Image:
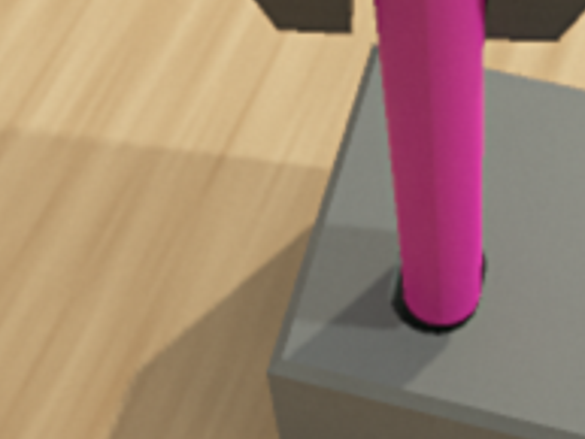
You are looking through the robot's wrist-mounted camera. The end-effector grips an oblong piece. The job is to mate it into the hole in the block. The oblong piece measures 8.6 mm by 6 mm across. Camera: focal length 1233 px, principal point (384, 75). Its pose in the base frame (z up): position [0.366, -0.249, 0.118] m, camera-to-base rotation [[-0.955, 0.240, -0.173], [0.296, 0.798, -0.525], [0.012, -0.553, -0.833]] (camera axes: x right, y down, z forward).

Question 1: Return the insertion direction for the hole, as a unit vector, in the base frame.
[0.00, 0.00, -1.00]

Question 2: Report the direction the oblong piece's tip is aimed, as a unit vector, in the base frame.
[-0.06, 0.04, -1.00]

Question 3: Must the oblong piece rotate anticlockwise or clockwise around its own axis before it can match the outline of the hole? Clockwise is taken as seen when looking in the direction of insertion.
clockwise

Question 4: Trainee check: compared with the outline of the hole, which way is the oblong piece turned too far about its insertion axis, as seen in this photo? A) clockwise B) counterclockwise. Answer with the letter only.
B

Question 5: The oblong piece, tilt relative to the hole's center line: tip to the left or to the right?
right

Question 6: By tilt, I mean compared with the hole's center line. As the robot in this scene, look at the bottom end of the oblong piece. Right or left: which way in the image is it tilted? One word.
right

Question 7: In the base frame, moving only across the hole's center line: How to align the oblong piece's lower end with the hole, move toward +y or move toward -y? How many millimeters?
-y, 0.5 mm

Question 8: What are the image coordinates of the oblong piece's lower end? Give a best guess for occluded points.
(442, 273)

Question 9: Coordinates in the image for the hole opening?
(438, 278)

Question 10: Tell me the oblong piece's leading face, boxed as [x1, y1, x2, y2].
[404, 225, 480, 323]

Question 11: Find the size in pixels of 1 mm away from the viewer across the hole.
11.4

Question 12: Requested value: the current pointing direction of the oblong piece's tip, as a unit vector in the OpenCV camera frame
[0.06, 0.56, 0.82]

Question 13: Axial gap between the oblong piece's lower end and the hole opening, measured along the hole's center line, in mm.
2.1 mm

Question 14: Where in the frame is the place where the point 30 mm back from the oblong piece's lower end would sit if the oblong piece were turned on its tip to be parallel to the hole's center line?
(468, 59)

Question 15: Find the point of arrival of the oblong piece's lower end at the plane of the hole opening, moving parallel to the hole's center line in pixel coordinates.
(441, 283)
